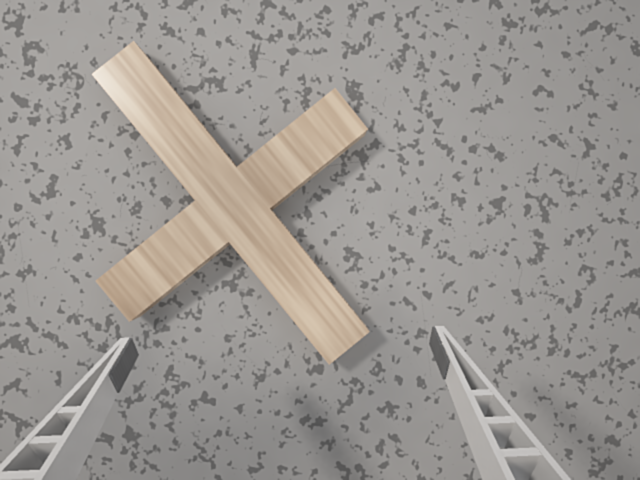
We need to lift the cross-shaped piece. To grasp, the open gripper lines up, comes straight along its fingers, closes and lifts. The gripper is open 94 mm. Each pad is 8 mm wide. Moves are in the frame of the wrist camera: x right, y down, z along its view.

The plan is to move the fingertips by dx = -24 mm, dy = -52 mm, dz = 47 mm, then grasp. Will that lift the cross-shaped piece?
Yes

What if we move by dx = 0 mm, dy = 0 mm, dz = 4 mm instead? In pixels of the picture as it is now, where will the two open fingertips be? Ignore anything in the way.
[141, 343] and [427, 332]

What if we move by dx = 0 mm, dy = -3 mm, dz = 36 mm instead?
[181, 312] and [403, 304]

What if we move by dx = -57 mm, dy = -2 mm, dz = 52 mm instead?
[70, 308] and [274, 301]
